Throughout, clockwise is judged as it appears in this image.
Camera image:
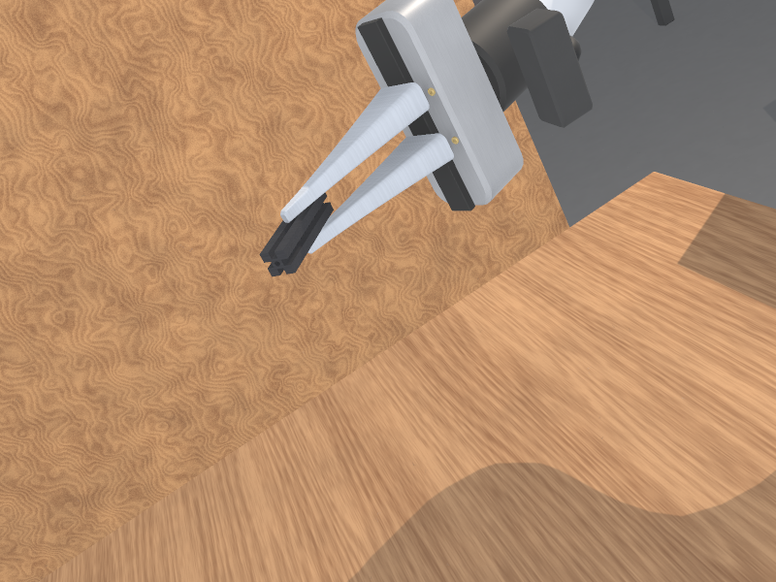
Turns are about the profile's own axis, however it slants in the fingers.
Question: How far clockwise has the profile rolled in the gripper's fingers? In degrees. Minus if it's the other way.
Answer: 6
